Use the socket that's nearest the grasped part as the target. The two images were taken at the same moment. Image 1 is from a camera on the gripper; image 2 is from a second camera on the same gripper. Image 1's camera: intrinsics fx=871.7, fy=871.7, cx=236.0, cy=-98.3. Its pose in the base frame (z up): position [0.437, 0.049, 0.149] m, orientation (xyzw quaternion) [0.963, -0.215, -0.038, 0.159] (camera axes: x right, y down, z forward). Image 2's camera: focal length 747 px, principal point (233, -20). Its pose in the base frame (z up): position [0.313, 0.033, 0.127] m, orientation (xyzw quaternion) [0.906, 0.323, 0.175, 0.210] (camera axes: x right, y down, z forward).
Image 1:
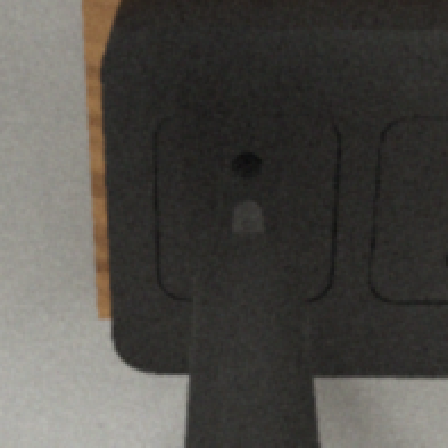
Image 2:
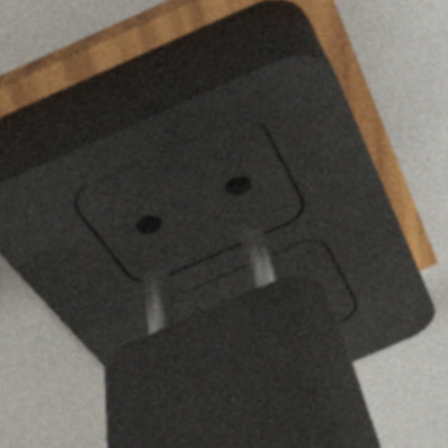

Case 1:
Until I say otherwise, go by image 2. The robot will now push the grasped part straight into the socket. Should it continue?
Yes. It's lined up and straight, so slide it straight in.
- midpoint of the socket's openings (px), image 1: (246, 211)
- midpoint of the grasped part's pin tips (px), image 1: (246, 260)
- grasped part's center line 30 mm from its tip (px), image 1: (249, 429)
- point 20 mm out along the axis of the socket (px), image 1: (247, 299)
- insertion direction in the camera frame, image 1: [0.00, -0.32, 0.95]
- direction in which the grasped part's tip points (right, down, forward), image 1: [0.00, -0.32, 0.95]
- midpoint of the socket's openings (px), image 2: (193, 205)
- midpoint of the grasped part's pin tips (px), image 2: (203, 254)
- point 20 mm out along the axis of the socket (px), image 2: (209, 293)
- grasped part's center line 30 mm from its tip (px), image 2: (233, 420)
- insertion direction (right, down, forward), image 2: [-0.18, -0.49, 0.85]
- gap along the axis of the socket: 11.9 mm
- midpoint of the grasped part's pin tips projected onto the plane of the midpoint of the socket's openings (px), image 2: (194, 205)
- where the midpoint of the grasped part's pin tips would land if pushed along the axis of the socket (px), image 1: (246, 211)
